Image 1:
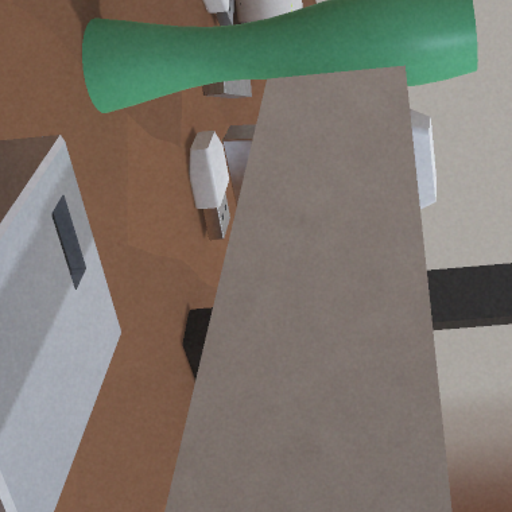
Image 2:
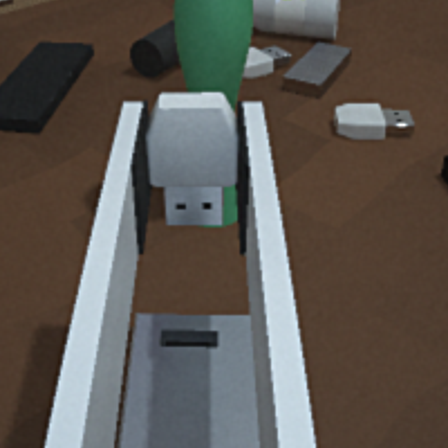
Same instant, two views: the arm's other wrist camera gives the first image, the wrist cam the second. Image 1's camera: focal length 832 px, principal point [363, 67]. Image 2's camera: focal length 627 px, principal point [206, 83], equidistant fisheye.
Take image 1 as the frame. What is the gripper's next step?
Swing the held flash drive's rear end 3° up in the image and 5° farther from the camera, pivoting on its leading end. Shift the held flash drive 8 mm down in the image and 15 mm closer to the camera. Then guide it straight in.
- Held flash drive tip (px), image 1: [232, 167]
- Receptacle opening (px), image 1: [69, 242]
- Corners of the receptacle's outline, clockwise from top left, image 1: [63, 193], [86, 268], [75, 291], [51, 214]
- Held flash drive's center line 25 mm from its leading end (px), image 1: [399, 160]
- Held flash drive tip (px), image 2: [194, 218]
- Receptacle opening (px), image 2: [188, 338]
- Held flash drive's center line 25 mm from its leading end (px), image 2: [192, 122]
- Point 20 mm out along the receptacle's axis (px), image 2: [187, 269]
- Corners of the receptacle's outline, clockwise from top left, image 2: [160, 329], [218, 330], [218, 347], [158, 346]
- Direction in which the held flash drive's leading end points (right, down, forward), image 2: [0.01, 0.85, 0.53]
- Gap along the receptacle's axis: 19 mm
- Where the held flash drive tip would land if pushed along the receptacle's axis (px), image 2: [195, 283]
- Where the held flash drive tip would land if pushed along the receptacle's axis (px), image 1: [107, 178]
